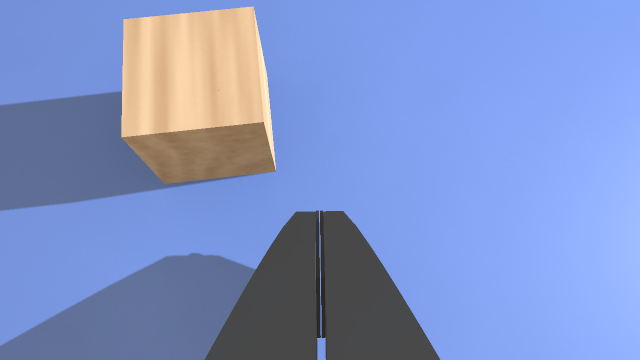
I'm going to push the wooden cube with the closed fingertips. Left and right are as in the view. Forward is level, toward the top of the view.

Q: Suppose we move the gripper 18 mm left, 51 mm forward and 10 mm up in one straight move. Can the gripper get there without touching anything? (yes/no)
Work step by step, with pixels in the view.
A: Path of the gripper's tip: (319, 238) to (249, 37)
Height above the table: 14 mm to 24 mm
After 21 mm, a finger hits the wooden cube at (265, 132).
Answer: no
